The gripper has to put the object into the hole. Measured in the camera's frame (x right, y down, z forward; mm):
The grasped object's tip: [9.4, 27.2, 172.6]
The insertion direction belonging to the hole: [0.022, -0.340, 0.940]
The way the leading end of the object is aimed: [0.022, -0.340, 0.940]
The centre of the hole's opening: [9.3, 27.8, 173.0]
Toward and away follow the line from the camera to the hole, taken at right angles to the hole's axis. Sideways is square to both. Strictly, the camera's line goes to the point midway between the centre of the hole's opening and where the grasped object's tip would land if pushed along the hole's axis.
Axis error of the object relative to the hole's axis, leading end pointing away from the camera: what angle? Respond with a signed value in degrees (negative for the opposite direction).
0

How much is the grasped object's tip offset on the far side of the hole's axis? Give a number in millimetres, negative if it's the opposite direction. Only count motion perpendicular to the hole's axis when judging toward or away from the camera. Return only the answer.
-1

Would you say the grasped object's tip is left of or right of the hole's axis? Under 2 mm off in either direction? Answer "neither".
neither
